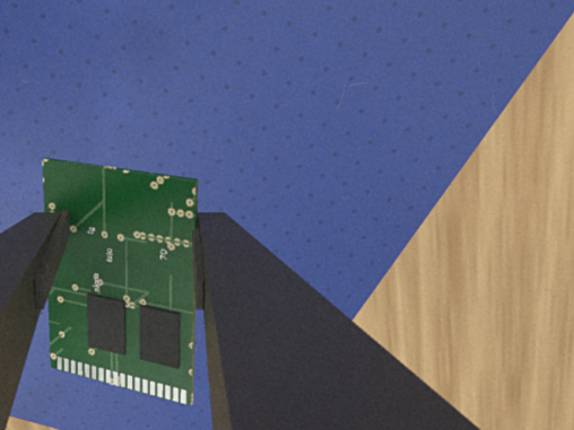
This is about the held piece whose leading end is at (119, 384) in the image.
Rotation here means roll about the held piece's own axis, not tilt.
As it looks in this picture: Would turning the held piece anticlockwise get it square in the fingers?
Yes
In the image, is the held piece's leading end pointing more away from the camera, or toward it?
Away
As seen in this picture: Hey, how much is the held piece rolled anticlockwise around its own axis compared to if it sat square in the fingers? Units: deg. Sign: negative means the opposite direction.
-22
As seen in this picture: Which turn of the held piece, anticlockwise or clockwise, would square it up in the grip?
Anticlockwise
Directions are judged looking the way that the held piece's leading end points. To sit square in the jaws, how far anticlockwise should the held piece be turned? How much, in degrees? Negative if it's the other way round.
+22
